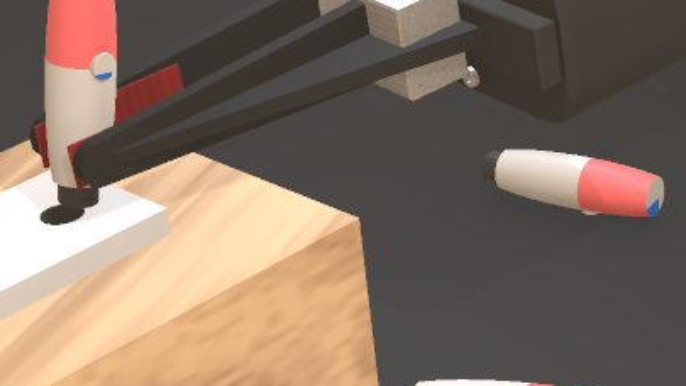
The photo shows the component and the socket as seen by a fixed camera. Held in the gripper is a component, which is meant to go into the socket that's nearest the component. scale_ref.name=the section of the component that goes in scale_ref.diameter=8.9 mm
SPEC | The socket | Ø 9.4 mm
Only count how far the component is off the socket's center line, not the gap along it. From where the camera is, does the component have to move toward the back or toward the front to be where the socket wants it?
back
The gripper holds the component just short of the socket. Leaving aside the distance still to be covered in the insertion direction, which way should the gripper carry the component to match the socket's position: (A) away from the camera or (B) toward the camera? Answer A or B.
A
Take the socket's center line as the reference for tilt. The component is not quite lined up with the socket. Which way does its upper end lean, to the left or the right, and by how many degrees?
To the right, 10°
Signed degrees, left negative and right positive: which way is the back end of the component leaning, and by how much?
+10°
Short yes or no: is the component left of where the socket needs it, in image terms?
No
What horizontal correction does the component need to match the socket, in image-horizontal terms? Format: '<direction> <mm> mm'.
left 3.9 mm
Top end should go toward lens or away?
toward
